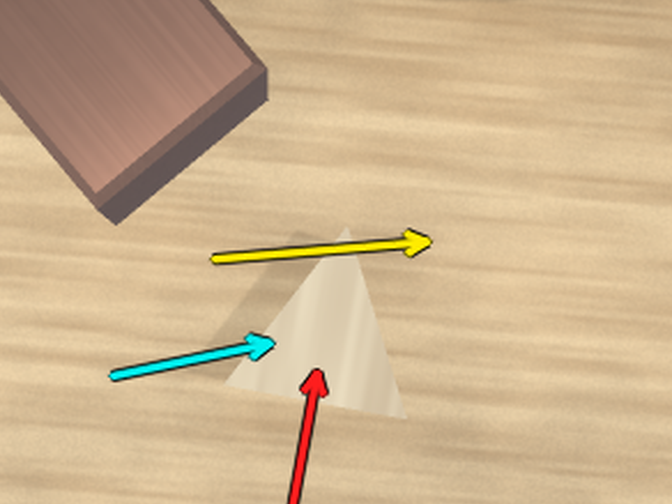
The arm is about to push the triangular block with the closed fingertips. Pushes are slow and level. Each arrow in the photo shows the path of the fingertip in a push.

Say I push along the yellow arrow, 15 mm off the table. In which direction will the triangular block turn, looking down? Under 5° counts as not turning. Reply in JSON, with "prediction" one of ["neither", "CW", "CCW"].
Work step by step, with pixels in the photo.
The push goes from [214, 259] to [426, 242].
In the photo, it goes mostly right.
The center of mass is at [322, 344].
The push's line passes above the center of mass.
Pushing right, above the center of mass, turns it clockwise.
Answer: {"prediction": "CW"}
